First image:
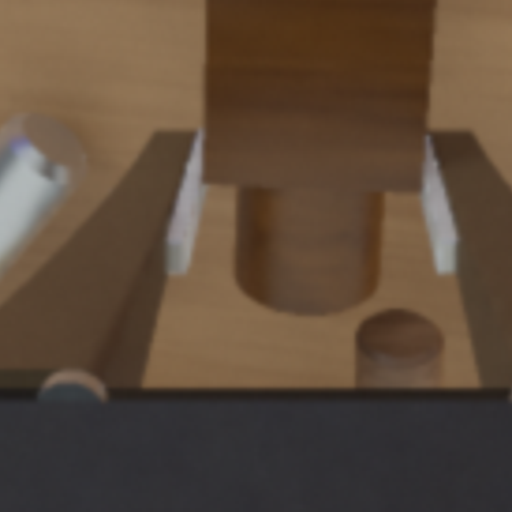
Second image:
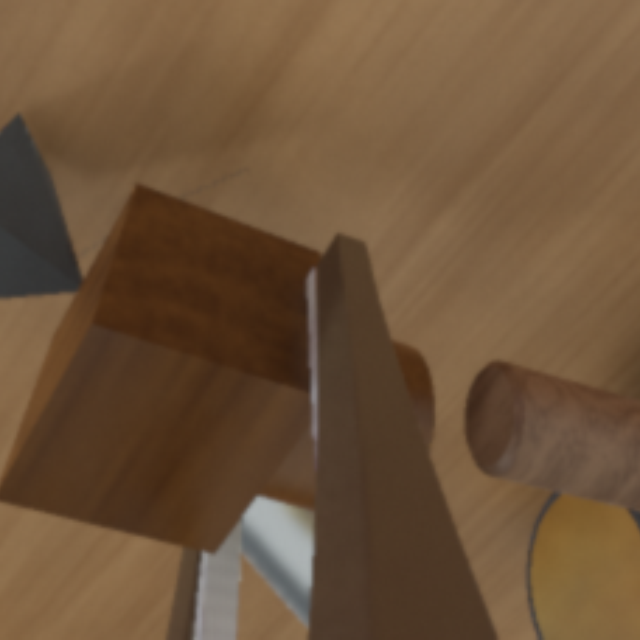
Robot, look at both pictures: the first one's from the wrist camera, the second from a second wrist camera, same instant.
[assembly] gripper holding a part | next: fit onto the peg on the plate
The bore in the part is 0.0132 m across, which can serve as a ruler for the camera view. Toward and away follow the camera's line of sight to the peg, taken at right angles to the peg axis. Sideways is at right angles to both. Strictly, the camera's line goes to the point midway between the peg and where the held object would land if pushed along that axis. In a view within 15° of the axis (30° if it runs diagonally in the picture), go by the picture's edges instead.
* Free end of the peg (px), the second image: (488, 414)
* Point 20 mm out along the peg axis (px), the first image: (402, 197)
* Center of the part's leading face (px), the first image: (306, 273)
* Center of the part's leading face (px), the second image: (392, 431)
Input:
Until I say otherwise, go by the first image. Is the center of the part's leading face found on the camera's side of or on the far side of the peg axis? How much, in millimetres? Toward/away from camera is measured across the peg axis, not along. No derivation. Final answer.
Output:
Far side, 4.5 mm
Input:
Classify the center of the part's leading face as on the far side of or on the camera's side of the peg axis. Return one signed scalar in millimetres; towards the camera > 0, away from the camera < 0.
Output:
-4.5
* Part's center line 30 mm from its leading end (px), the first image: (316, 69)
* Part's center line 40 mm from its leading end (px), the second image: (104, 340)
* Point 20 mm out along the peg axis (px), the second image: (342, 376)
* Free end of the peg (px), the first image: (399, 332)
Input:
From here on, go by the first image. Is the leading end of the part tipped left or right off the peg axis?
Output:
Left
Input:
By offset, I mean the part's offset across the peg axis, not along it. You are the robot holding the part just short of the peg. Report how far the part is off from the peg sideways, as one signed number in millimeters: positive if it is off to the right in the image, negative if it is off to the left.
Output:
-12.9 mm
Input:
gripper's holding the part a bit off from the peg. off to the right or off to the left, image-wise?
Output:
to the left
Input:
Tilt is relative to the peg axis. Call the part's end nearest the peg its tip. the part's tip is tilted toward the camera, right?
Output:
yes
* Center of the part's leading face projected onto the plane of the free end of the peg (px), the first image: (307, 309)
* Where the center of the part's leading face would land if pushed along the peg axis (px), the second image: (429, 440)
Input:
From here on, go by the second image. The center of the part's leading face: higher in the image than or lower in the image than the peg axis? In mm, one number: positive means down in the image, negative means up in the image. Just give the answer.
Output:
4.4
